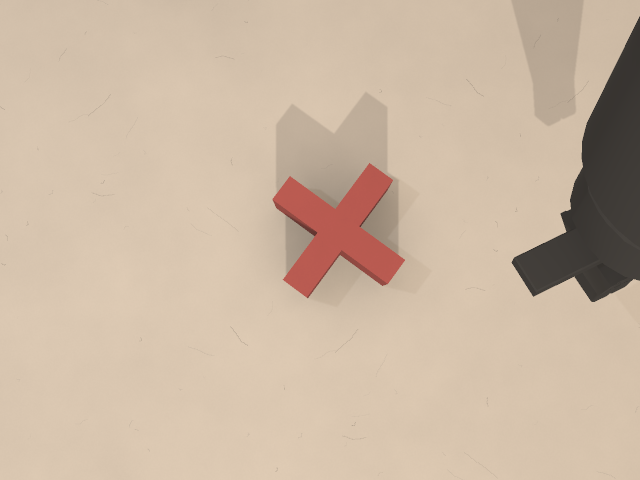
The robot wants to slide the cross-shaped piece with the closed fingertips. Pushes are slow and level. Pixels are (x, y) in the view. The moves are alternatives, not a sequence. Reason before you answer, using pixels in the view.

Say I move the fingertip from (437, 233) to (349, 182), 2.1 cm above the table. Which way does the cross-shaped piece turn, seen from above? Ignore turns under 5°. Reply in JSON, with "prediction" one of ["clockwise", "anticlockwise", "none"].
Center of mass: (337, 232)
Looking along the push, its line passes 2.5 cm right of the center of mass.
Pushing on the right turns it counterclockwise.
Answer: {"prediction": "anticlockwise"}

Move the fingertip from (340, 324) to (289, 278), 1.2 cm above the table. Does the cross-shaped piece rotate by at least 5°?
Center of mass: (337, 232)
Looking along the push, its line passes 3.5 cm left of the center of mass.
Pushing on the left turns it clockwise.
Answer: Yes
